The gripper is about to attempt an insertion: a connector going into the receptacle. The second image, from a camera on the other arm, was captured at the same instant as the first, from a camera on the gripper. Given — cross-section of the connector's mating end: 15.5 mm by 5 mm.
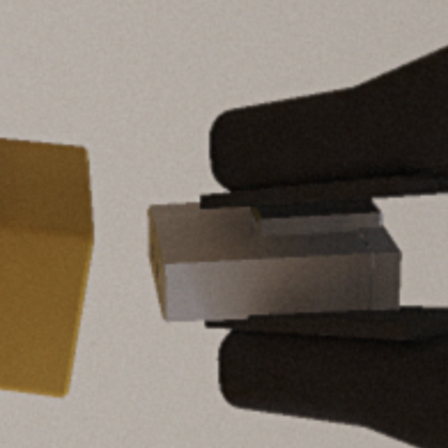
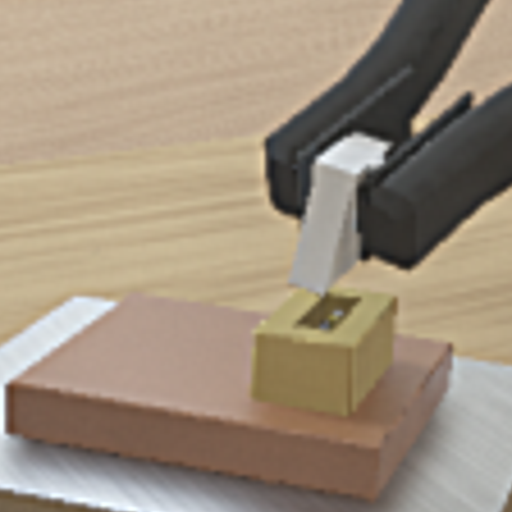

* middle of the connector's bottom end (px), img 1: (154, 261)
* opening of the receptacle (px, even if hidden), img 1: (78, 265)
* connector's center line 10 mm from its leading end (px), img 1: (281, 254)
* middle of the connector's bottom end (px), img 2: (323, 274)
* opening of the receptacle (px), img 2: (328, 311)
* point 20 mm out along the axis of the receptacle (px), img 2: (339, 168)
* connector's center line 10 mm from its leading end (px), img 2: (341, 204)
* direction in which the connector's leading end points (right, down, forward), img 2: [-0.25, 0.89, 0.39]
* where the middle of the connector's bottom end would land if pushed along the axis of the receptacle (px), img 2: (319, 319)
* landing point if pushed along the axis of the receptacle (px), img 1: (77, 252)

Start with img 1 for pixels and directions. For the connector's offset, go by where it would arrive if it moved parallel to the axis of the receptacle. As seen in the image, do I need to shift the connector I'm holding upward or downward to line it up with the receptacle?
downward

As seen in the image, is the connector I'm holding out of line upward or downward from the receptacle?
upward

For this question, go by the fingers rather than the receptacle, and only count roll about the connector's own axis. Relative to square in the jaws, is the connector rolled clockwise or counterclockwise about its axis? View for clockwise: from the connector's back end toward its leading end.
counterclockwise

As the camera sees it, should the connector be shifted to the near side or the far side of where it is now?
the near side

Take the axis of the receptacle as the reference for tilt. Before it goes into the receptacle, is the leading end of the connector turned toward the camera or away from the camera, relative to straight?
away

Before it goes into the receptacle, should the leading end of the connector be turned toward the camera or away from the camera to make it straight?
toward

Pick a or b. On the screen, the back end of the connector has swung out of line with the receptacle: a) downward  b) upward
b

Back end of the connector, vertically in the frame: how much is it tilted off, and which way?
10°, up
